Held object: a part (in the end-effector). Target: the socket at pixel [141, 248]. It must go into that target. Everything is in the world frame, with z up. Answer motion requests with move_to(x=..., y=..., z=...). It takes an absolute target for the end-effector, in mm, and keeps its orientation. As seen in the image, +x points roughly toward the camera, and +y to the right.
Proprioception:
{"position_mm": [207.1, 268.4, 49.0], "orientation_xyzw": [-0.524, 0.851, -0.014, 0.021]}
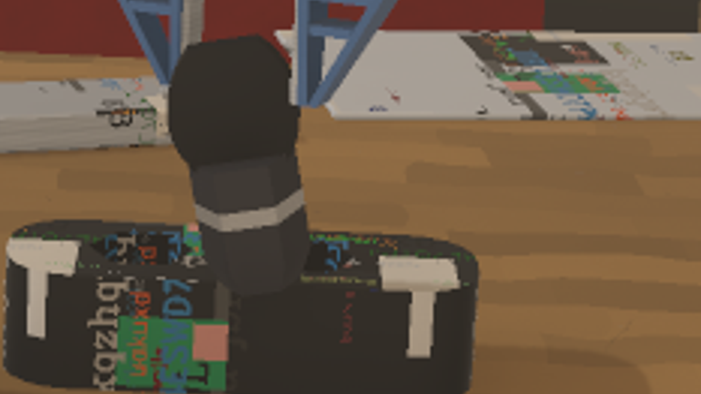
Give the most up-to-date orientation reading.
[-0.524, 0.851, -0.014, 0.021]

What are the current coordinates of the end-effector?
[207.1, 268.4, 49.0]
